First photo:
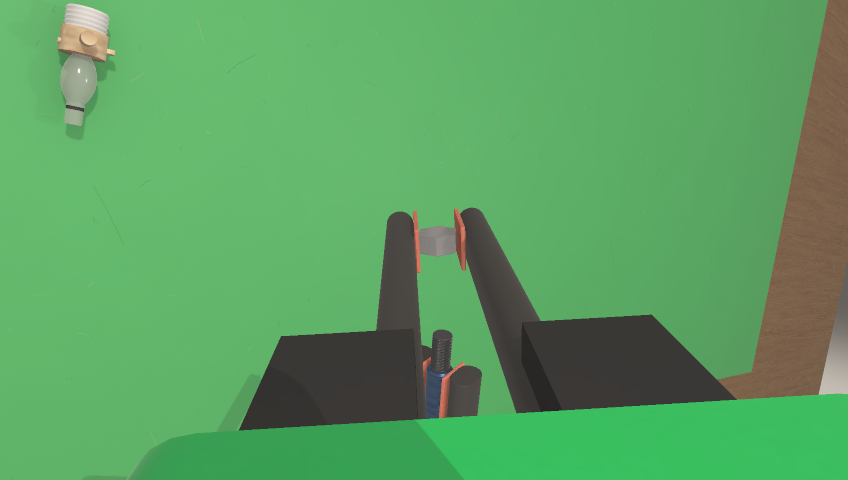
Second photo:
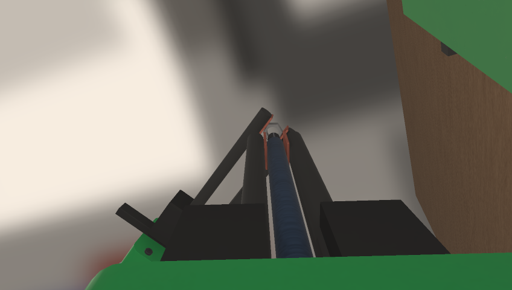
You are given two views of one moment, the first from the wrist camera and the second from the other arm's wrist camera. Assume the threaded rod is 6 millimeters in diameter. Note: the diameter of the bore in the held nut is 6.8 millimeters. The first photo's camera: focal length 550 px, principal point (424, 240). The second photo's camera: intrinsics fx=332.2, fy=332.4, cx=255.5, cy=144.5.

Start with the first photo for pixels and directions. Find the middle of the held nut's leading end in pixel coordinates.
(438, 250)

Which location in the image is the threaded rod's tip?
(442, 334)

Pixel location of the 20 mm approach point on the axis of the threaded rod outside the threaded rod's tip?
(447, 270)

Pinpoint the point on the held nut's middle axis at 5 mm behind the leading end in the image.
(437, 232)

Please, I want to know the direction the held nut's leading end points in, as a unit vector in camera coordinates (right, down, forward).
[0.05, 0.95, 0.30]

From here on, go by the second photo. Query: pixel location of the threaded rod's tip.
(273, 138)

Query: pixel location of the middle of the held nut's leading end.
(272, 132)

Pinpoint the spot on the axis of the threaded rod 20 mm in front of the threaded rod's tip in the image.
(271, 128)

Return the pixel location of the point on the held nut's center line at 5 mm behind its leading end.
(273, 130)

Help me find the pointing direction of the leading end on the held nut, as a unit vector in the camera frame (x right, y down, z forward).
[-0.12, 0.28, -0.95]

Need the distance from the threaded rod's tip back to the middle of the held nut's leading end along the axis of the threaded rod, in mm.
27.3 mm

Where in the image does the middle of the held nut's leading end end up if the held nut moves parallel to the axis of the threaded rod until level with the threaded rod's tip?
(275, 147)

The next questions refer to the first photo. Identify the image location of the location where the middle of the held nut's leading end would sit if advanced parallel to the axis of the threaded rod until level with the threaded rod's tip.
(431, 339)

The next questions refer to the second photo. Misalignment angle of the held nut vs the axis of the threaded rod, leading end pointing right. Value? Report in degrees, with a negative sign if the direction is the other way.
-6.5

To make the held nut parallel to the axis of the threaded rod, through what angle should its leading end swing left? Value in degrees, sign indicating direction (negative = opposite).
-6.5

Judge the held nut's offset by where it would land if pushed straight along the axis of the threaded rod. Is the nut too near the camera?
No

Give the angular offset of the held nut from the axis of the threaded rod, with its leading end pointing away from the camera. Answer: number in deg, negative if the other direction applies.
-1.7

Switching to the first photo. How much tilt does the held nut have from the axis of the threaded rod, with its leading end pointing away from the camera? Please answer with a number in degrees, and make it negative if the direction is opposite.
-2.9

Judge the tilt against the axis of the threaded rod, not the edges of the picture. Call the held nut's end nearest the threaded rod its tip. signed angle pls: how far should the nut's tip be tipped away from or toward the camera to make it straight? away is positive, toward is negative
+2.9°
